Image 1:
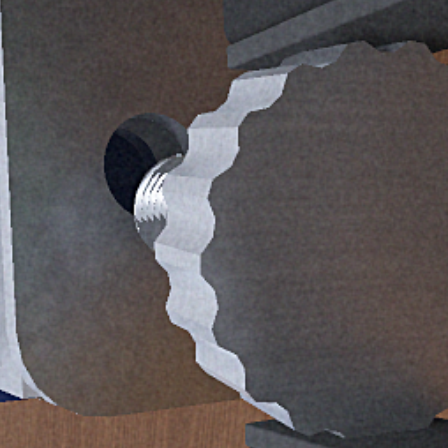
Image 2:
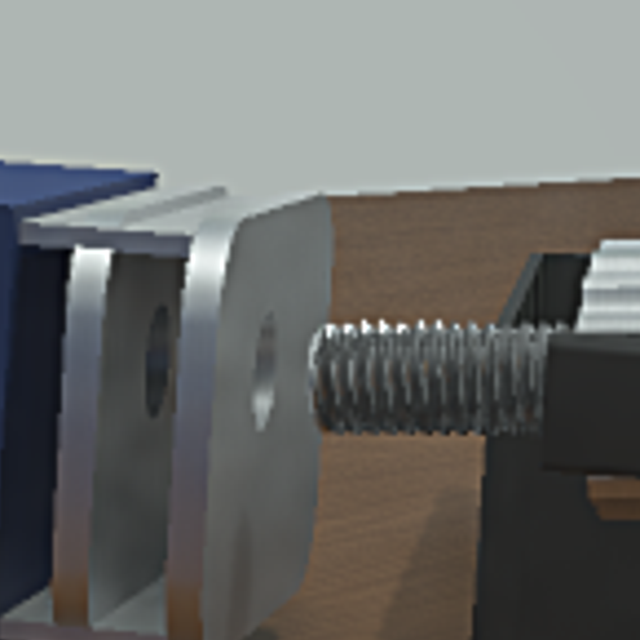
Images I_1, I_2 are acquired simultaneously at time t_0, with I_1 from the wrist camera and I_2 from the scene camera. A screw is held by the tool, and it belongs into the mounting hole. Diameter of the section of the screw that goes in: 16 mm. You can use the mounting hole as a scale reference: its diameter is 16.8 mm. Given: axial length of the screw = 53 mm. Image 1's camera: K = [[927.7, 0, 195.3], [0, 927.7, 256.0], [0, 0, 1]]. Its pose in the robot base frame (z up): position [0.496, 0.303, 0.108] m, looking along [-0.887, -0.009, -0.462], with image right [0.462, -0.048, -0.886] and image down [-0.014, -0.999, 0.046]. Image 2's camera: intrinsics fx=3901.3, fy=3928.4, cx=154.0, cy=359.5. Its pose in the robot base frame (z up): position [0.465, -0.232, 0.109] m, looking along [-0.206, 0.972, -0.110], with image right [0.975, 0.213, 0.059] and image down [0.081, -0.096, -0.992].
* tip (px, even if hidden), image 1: (183, 208)
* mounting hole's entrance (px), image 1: (154, 166)
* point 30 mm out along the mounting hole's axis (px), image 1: (254, 143)
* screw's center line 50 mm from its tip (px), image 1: (372, 244)
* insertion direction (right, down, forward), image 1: [-0.46, 0.01, 0.89]
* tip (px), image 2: (322, 379)
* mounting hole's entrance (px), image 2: (265, 369)
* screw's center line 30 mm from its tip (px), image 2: (529, 379)
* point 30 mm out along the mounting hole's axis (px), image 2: (472, 387)
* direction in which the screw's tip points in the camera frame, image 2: [-0.94, 0.00, 0.34]
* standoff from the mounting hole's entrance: 9.5 mm
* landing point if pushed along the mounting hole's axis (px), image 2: (256, 373)
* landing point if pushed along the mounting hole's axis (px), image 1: (155, 212)
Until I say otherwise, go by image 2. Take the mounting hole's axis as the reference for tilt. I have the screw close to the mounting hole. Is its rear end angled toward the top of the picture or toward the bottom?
Top
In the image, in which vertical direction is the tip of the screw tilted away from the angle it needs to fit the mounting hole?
Down
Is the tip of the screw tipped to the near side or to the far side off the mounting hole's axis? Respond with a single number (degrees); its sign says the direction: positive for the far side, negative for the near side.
8
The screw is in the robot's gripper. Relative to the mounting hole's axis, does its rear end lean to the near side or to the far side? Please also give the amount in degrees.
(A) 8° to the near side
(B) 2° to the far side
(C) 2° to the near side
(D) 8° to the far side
A
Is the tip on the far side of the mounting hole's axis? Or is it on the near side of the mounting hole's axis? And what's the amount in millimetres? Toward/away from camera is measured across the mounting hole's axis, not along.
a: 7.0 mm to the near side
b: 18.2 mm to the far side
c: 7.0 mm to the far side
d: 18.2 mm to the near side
a
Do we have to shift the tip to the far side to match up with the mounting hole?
yes
